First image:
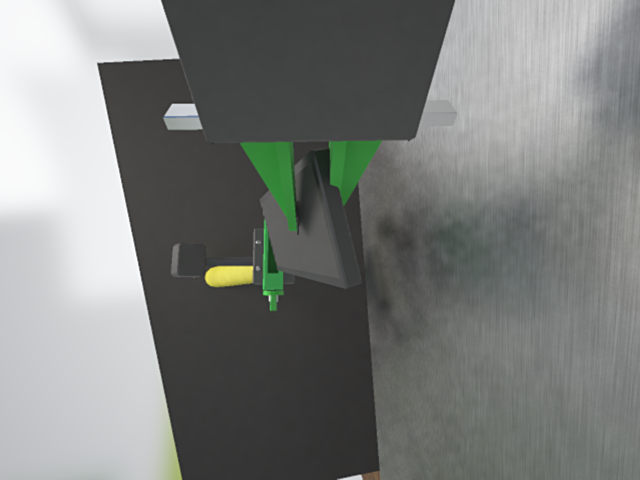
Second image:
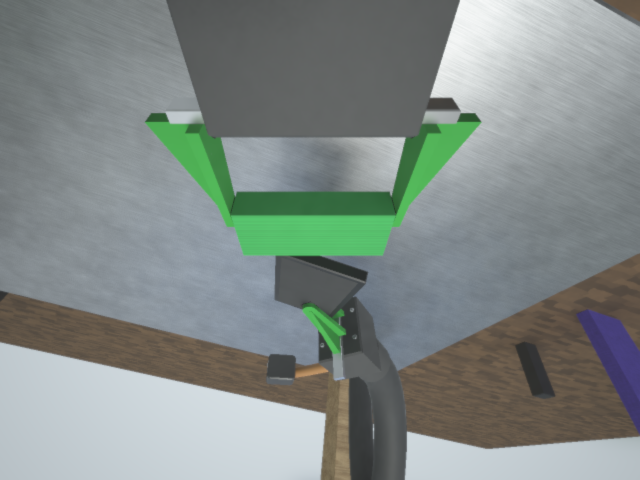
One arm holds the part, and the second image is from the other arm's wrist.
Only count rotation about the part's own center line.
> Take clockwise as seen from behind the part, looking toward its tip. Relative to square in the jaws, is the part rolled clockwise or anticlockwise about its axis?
Anticlockwise
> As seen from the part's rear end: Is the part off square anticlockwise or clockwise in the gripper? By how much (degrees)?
14 degrees anticlockwise
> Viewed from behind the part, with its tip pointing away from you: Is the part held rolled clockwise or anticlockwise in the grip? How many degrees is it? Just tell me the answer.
14 degrees anticlockwise
